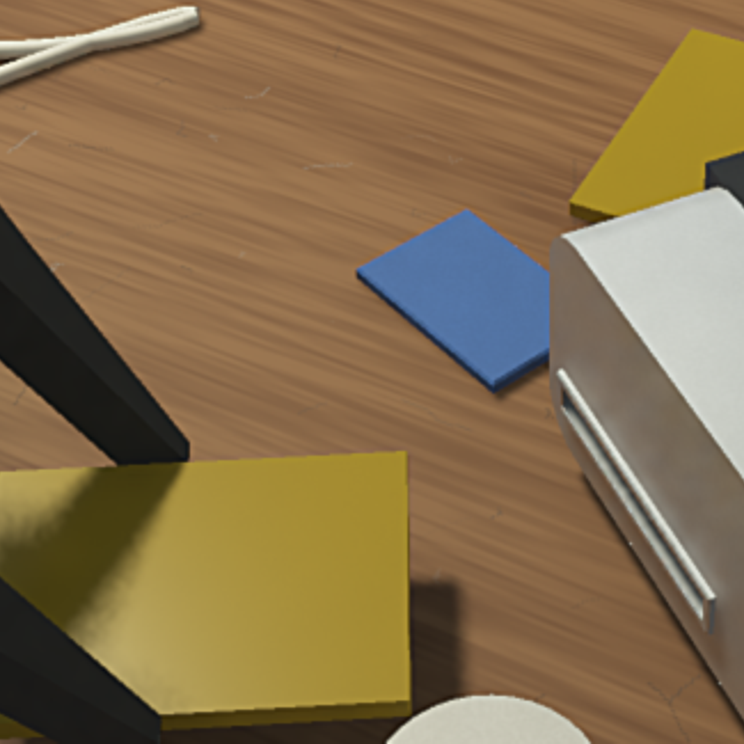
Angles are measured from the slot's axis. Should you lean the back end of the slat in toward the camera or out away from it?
toward
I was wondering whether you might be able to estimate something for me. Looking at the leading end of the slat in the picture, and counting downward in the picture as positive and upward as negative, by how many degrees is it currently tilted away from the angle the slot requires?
+17°
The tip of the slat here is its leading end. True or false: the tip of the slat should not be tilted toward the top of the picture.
False
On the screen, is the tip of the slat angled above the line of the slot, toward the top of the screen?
No
